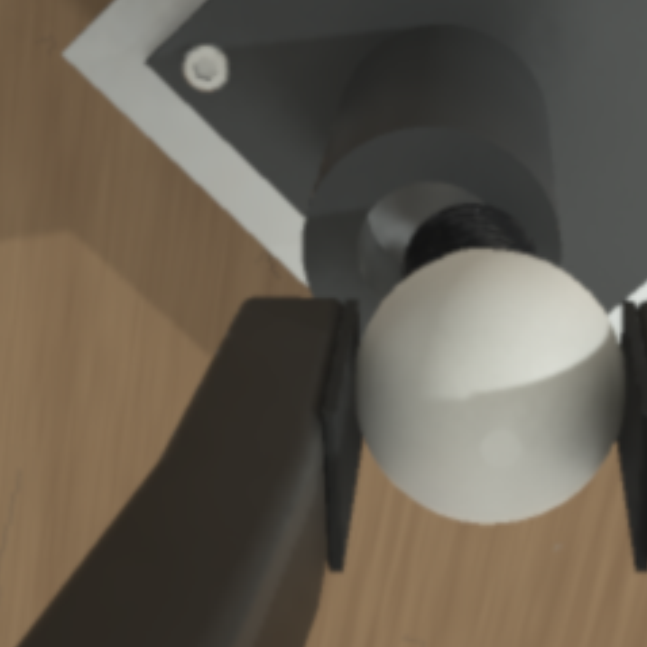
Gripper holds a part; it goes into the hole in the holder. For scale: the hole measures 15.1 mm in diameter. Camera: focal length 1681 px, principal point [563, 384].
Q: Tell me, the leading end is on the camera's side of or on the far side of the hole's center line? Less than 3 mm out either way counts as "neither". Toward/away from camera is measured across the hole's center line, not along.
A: neither
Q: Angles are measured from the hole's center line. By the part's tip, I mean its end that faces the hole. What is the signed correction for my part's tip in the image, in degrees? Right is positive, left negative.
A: 4°
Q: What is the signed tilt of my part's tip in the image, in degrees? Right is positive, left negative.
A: -4°
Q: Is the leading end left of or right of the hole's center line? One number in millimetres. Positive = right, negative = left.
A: 3.9
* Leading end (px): [469, 264]
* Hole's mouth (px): [431, 252]
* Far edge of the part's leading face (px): [465, 325]
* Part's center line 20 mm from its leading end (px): [483, 344]
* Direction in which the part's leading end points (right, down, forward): [-0.11, -0.42, 0.90]
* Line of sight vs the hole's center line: 21°
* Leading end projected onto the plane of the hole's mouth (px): [470, 259]
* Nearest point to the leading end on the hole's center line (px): [431, 258]
